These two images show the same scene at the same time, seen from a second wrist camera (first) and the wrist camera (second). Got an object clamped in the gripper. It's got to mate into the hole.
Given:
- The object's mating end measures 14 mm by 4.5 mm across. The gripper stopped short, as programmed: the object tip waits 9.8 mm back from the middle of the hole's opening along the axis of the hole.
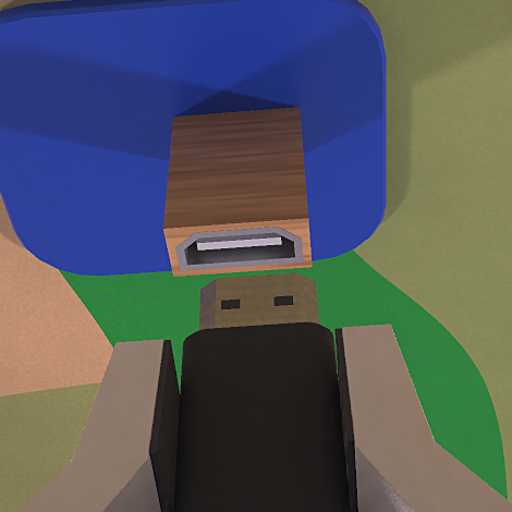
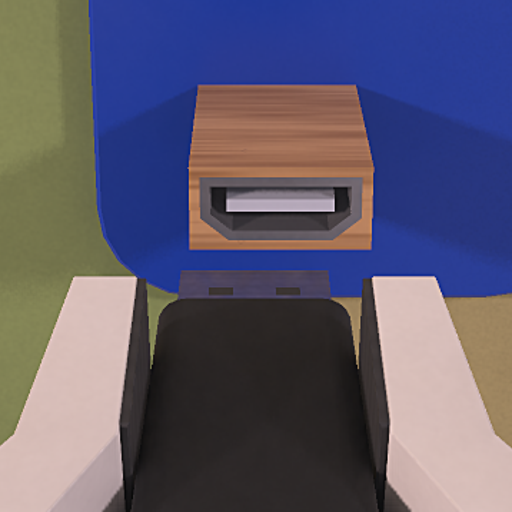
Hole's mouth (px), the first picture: (239, 248)
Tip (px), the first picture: (258, 286)
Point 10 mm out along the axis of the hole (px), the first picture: (239, 307)
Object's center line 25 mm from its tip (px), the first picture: (262, 480)
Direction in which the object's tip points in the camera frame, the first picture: [-0.02, -0.65, 0.76]
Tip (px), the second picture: (254, 290)
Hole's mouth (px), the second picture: (280, 208)
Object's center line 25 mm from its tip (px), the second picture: (254, 454)
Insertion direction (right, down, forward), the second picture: [0.00, -0.29, 0.96]
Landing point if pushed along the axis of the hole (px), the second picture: (254, 240)
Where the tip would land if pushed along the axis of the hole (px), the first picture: (257, 227)
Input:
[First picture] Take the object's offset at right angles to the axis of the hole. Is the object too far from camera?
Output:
No
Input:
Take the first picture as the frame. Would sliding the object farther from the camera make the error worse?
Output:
No
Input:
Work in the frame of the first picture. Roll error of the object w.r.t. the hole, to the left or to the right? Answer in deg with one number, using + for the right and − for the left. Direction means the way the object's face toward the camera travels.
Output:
0.0
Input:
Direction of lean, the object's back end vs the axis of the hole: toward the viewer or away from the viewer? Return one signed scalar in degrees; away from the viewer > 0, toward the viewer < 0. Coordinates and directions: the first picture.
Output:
1.4
